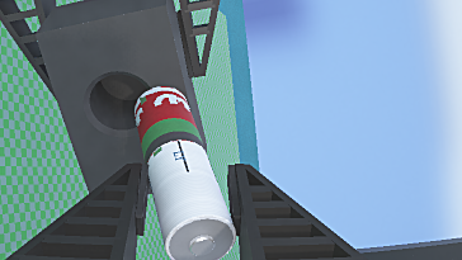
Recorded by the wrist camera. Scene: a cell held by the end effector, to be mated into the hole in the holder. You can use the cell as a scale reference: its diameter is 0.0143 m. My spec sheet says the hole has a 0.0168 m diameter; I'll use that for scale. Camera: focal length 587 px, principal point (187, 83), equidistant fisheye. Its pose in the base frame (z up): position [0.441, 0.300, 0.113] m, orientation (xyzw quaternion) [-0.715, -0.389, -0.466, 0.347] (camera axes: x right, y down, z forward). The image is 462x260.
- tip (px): (160, 109)
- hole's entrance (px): (119, 105)
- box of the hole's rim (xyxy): [88, 76, 150, 132]
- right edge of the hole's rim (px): (150, 110)
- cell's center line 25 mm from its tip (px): (178, 166)
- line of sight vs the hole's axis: 27.3 degrees
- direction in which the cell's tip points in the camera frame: [-0.19, -0.49, 0.85]
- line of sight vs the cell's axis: 33.2 degrees
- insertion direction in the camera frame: [0.00, -0.41, 0.91]
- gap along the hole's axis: 2 mm
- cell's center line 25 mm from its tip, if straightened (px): (156, 159)

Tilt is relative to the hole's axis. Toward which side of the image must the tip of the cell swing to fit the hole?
Right

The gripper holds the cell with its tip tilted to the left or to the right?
The tip is tilted to the left.

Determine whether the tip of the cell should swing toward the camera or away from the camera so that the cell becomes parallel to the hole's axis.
away

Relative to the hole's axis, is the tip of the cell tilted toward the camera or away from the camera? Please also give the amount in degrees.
3.2 degrees toward

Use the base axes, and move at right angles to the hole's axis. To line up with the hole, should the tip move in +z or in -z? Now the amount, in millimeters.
10 mm -z

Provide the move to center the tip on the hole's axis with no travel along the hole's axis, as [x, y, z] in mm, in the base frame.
[-3.2, -2.5, -10.3]

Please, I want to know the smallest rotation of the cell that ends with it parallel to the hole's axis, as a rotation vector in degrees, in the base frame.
[10, -2, -8]
